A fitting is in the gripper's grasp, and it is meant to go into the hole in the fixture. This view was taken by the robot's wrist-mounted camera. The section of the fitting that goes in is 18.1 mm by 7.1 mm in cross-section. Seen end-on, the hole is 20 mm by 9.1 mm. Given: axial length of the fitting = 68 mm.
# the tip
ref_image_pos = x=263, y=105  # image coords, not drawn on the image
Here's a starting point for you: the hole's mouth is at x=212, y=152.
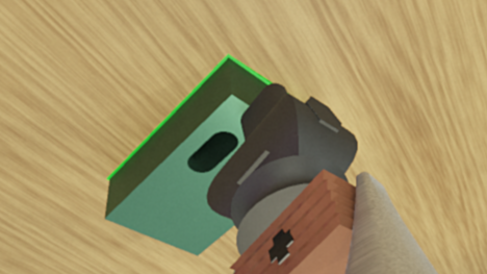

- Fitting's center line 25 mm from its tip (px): x=278, y=158
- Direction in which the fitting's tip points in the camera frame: [-0.28, -0.67, 0.69]
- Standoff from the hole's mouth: 1.1 mm
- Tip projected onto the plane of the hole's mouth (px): x=262, y=103
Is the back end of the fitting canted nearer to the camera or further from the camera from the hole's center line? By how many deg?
Nearer, 5°
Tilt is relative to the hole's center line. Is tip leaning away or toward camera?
away
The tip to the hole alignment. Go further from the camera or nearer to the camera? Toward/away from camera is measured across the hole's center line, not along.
Further
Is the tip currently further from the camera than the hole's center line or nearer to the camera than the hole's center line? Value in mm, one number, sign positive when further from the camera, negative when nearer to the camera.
-18.3
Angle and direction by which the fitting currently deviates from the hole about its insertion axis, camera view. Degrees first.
3° counterclockwise
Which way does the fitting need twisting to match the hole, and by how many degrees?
Clockwise, 3°
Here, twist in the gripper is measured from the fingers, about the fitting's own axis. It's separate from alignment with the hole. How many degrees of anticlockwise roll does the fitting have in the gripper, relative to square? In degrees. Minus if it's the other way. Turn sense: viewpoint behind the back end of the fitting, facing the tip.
3
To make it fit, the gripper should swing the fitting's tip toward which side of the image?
Right
